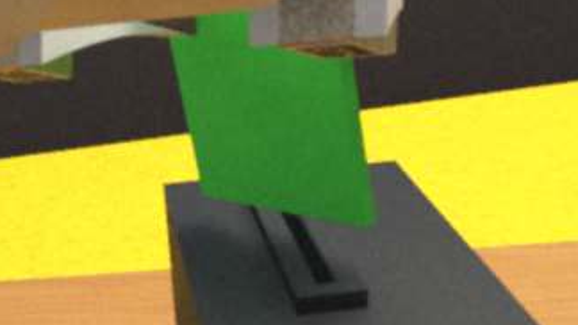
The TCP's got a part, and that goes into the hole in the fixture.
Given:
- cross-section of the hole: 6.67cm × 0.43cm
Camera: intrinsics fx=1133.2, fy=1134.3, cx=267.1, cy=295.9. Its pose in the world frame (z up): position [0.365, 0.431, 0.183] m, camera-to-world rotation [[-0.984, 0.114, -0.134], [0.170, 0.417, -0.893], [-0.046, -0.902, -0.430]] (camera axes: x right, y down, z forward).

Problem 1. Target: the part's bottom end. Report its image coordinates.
(282, 208)

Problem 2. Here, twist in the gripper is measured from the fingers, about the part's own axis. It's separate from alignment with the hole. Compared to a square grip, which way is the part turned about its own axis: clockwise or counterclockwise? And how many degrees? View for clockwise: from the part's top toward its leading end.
20 deg clockwise

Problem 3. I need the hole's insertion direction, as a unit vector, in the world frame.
[0.00, 0.00, -1.00]

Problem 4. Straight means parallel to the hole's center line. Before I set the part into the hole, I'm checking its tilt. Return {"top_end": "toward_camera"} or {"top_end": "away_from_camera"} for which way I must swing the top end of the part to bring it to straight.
{"top_end": "toward_camera"}

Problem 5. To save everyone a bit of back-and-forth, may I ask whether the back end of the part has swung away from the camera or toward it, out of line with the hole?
Away

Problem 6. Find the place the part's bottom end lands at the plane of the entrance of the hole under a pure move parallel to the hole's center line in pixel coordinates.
(283, 234)

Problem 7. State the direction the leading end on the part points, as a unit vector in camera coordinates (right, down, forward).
[0.18, 0.92, 0.36]

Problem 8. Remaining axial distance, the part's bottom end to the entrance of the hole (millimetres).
7.3 mm

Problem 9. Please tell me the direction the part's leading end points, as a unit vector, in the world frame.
[-0.12, 0.09, -0.99]

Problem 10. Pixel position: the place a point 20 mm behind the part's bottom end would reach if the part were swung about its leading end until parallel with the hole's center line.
(279, 133)

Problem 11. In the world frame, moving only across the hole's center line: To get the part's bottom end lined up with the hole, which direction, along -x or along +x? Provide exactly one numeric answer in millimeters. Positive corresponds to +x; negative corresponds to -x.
-4.6

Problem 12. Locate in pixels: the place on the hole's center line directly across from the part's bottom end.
(298, 204)

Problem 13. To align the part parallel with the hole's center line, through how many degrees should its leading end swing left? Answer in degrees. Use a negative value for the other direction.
+8

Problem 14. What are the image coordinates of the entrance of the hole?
(299, 230)

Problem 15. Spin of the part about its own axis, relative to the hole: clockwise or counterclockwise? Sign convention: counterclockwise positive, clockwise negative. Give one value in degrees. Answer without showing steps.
+30

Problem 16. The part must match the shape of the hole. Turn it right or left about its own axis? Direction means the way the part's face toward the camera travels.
left

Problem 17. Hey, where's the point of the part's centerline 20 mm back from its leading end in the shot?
(268, 133)

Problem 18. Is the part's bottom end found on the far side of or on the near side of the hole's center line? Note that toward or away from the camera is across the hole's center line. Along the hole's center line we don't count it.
near side
